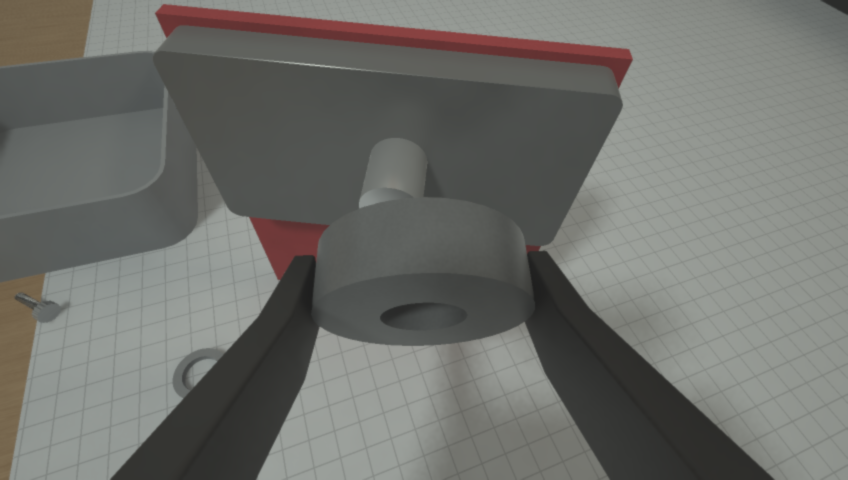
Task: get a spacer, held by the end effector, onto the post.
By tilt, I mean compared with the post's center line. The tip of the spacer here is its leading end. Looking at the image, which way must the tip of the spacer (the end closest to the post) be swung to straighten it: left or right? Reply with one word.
right
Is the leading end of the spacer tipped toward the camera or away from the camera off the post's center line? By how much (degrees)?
Toward, 6 deg
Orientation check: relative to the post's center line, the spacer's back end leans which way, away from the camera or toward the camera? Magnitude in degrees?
Away, 6 deg
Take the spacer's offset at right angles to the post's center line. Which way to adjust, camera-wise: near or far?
Far.
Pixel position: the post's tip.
[390, 209]
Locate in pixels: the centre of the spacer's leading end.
[421, 254]
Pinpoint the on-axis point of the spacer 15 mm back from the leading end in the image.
[423, 304]
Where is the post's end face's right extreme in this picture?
[421, 213]
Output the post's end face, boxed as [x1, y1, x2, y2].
[358, 187, 421, 228]
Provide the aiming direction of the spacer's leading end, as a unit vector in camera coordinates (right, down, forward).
[-0.03, -0.88, 0.48]
